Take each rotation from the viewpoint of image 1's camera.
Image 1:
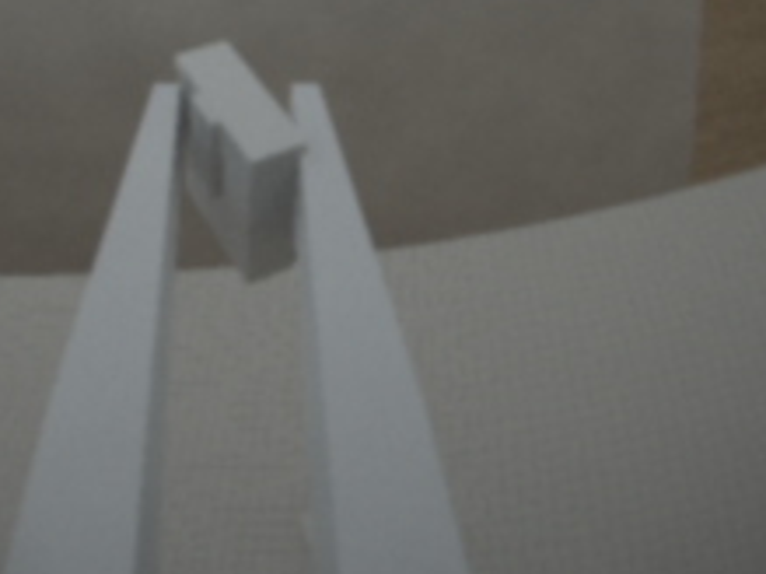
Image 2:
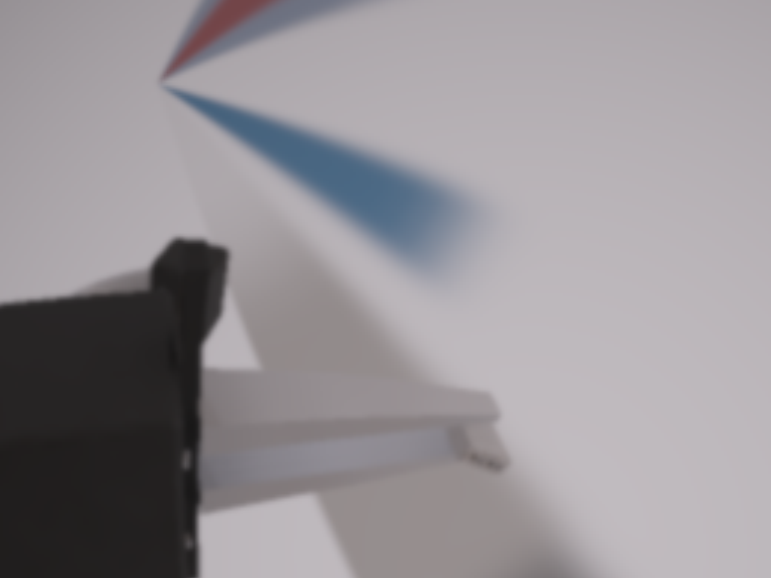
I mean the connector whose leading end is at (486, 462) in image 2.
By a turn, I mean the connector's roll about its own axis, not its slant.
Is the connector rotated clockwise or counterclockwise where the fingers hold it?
counterclockwise

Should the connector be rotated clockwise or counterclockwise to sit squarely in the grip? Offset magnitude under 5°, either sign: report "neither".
clockwise

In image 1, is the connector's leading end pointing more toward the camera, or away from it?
away
